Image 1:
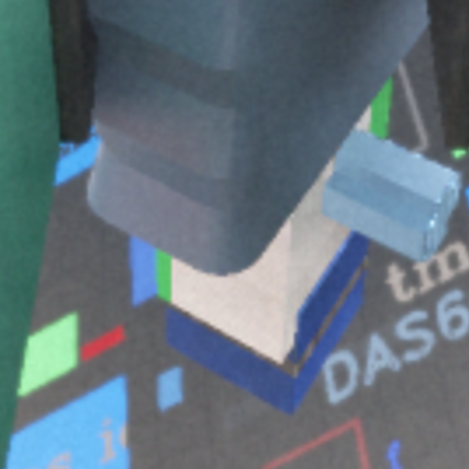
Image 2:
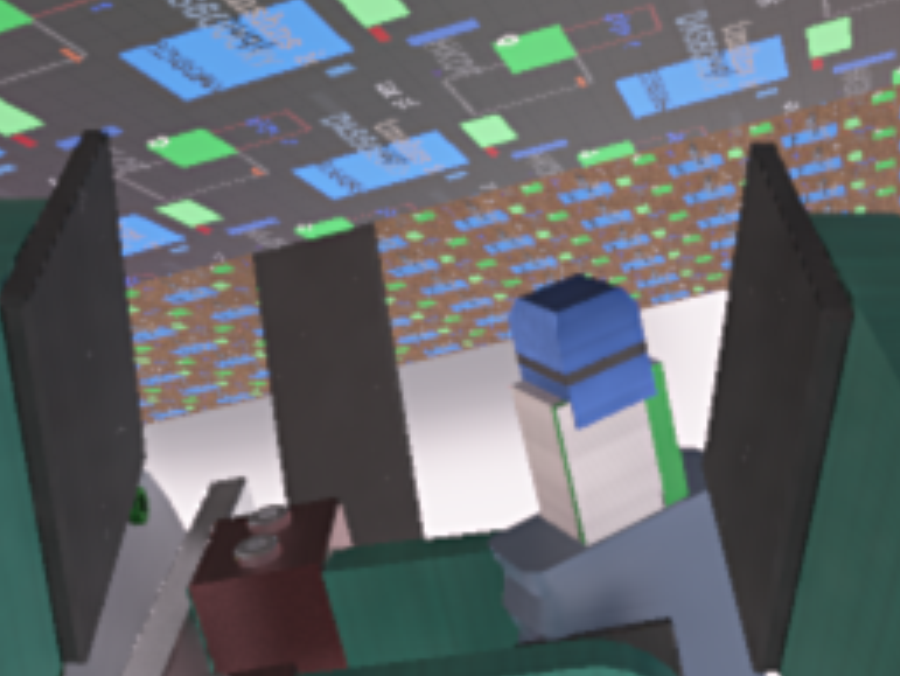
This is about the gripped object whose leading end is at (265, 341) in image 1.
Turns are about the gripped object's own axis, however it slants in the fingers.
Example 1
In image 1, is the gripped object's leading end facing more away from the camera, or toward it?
away
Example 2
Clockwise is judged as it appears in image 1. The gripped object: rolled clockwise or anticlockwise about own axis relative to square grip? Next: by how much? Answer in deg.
29.9 degrees clockwise
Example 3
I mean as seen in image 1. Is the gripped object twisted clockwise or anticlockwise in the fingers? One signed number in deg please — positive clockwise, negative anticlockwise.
+29.9
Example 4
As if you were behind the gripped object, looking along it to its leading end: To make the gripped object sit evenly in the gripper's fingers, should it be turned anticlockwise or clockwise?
anticlockwise
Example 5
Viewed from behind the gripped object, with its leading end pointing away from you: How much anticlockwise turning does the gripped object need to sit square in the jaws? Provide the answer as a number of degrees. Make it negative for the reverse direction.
+29.9
